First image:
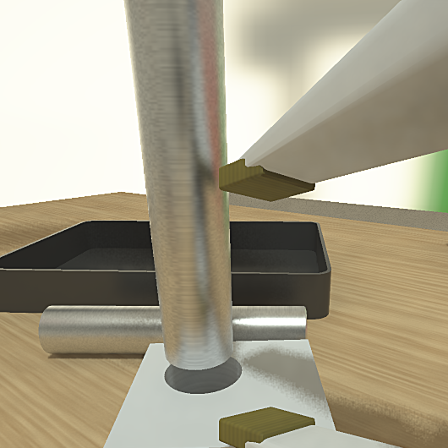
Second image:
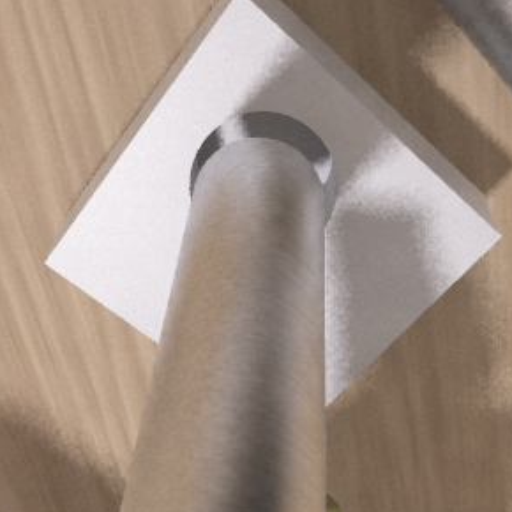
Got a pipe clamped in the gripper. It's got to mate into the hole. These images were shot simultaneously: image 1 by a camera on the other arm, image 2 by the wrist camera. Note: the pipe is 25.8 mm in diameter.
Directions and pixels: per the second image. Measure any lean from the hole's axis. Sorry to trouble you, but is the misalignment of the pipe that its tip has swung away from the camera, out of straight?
No
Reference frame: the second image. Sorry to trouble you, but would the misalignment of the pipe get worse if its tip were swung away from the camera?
No
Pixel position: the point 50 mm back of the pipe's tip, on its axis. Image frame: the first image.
[190, 221]
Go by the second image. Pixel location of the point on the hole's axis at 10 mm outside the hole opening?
[262, 208]
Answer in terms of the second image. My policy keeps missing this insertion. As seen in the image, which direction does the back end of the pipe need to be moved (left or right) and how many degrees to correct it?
Right, 2 degrees
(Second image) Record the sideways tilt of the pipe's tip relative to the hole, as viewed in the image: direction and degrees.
Right, 2°
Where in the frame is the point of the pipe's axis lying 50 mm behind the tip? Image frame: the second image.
[243, 343]
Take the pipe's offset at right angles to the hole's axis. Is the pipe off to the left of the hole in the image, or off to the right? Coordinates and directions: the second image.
It's off to the left.
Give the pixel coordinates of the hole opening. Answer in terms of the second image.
[263, 189]
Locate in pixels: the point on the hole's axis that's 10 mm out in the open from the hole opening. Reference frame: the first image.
[201, 349]
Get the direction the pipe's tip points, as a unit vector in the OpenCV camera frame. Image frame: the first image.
[-0.01, 0.90, 0.44]
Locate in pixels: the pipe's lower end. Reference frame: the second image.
[258, 204]
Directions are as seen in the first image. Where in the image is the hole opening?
[203, 371]
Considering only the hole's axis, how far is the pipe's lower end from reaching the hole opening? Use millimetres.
9.5 mm
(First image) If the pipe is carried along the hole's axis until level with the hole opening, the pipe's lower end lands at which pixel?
[201, 371]
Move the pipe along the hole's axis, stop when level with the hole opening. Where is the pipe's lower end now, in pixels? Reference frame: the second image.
[259, 186]
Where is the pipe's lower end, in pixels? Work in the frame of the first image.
[199, 350]
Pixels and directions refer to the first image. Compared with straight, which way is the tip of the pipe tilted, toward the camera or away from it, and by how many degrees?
Away from the camera, 4°
